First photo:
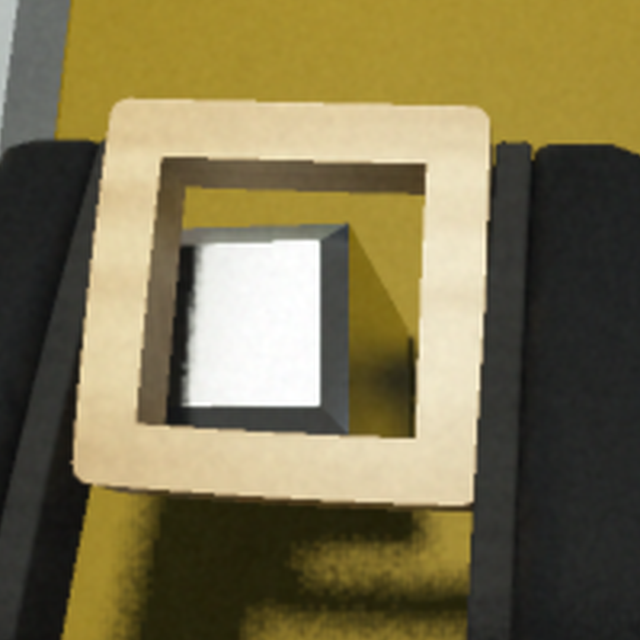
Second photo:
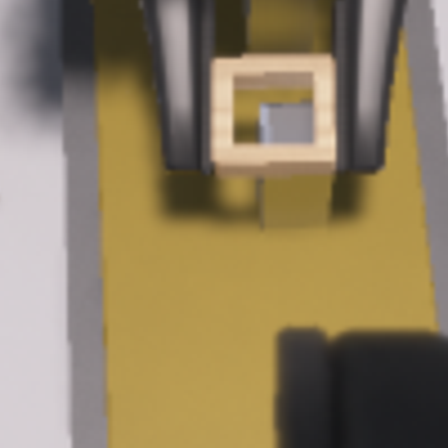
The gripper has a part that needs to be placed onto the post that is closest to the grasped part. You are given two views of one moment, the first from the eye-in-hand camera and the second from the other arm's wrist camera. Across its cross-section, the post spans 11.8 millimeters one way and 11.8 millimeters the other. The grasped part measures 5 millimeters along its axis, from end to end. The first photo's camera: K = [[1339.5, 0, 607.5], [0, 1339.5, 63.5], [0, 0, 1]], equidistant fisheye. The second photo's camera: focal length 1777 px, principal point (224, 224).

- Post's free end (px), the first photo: (236, 323)
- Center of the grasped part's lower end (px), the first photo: (299, 316)
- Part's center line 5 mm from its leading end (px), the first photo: (281, 294)
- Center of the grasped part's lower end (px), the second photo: (274, 123)
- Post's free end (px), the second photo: (297, 129)
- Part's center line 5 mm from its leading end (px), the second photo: (273, 109)
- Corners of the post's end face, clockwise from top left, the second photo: (268, 107), (322, 104), (326, 152), (272, 155)
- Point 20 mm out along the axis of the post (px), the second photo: (302, 70)
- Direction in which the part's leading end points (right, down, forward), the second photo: [0.04, 0.43, 0.90]
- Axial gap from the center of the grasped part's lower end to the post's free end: 2.1 mm
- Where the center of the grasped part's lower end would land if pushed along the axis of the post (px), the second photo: (273, 129)
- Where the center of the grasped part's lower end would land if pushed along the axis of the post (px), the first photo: (307, 325)

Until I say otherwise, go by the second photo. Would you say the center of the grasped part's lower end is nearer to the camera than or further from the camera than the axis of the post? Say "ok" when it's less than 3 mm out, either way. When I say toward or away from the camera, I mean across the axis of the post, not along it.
ok

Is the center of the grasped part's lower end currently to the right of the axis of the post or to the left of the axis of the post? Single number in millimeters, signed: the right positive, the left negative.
-3.9

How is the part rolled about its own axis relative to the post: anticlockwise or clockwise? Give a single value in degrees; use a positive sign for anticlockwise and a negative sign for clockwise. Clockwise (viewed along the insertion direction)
-3.3
